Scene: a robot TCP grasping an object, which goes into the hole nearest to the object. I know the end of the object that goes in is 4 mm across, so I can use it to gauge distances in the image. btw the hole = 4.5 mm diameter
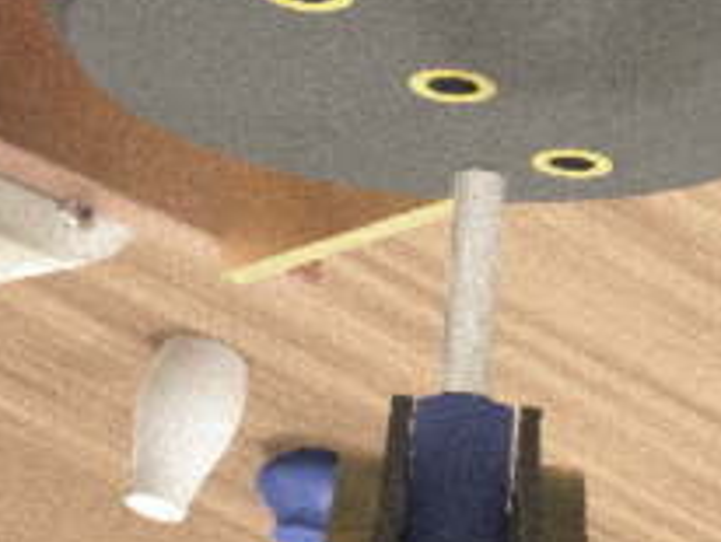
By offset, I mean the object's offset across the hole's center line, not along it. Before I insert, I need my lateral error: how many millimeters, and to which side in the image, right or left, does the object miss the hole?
2.8 mm, right

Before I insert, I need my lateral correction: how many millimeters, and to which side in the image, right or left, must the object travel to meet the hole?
2.8 mm, left
